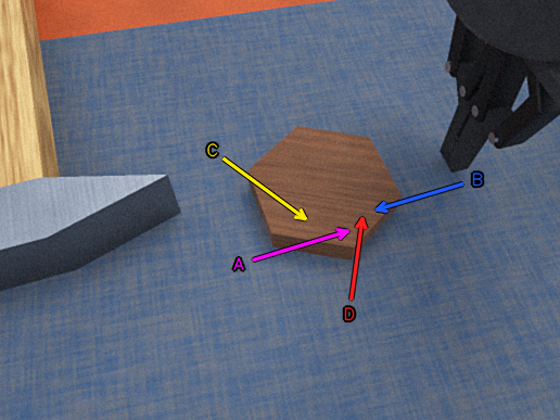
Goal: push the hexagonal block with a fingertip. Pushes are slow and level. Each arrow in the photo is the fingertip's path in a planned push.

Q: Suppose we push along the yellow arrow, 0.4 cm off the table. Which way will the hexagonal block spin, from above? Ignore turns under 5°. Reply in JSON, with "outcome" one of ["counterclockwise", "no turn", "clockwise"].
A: {"outcome": "counterclockwise"}

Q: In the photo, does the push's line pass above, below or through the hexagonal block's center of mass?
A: Below it

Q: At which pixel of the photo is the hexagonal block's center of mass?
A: [322, 190]

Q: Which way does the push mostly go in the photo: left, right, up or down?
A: right

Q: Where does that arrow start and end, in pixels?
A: From [224, 159] to [305, 218]
